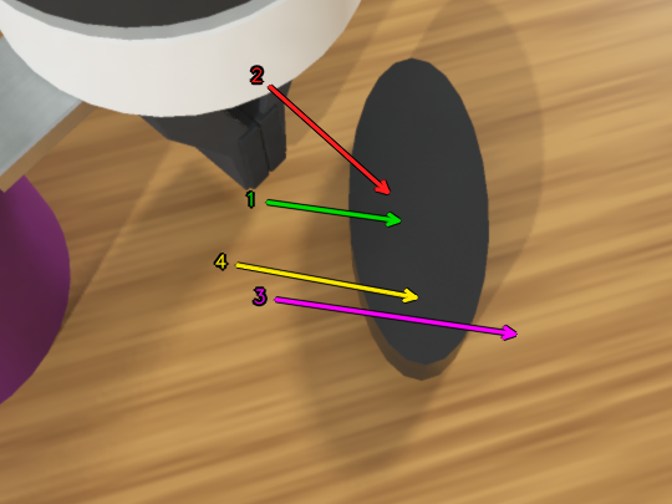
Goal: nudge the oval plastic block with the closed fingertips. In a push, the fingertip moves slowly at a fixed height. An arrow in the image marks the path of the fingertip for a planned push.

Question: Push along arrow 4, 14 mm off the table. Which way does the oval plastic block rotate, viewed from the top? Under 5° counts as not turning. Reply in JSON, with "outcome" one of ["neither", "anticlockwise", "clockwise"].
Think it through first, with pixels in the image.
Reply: The push goes from (237, 265) to (415, 297).
In the image, it goes mostly right.
The center of mass is at (416, 215). Projected to the push's height, it's at (417, 210).
The push's line passes below the center of mass.
Pushing right, below the center of mass, turns it counterclockwise.
Answer: {"outcome": "anticlockwise"}
